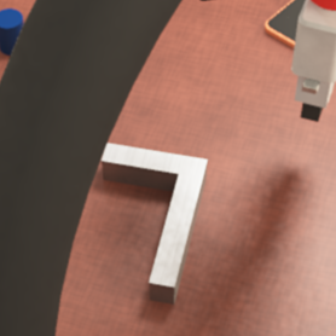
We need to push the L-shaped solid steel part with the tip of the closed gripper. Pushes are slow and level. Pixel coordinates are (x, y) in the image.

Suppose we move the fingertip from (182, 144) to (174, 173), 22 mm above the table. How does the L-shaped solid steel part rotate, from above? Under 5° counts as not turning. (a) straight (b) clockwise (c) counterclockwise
a
